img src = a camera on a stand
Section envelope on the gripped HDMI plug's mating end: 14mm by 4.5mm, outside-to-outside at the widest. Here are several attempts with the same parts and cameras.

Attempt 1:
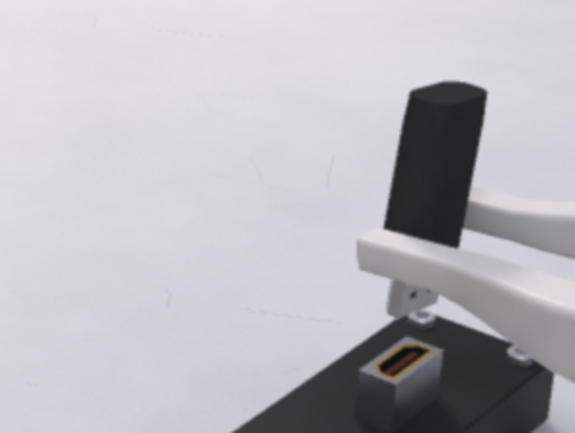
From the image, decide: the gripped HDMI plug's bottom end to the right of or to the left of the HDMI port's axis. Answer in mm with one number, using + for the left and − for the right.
0

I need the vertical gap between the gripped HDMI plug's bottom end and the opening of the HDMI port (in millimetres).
13

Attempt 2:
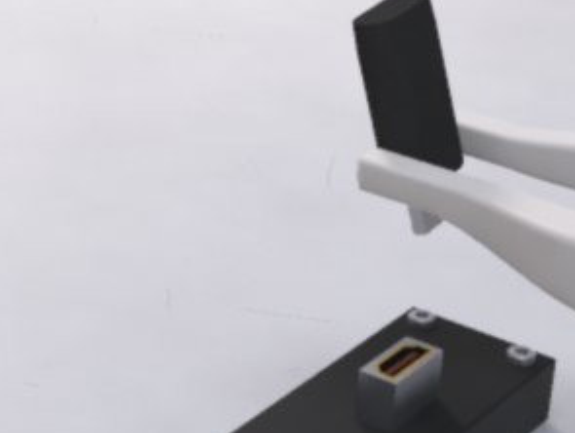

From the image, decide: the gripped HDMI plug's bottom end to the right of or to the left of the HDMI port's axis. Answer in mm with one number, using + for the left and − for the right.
-4

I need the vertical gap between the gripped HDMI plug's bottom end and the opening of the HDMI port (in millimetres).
27

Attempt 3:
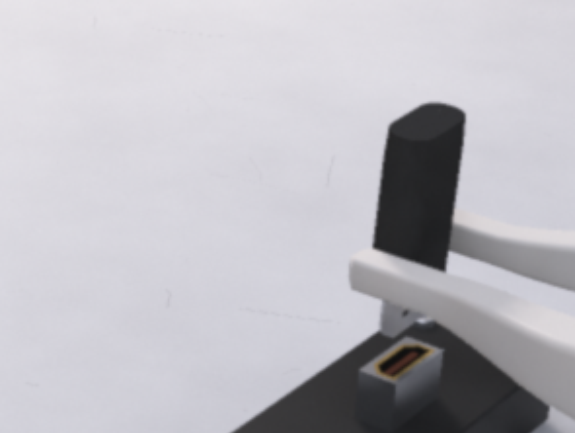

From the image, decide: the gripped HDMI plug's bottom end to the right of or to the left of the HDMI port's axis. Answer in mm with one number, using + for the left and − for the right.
+1

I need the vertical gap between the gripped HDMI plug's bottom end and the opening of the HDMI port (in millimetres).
6

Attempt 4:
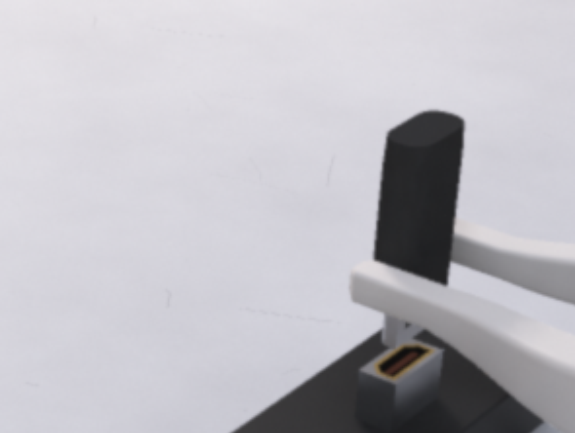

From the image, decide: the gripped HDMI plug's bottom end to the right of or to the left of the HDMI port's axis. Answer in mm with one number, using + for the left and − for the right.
0

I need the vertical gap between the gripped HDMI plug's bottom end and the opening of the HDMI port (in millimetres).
6
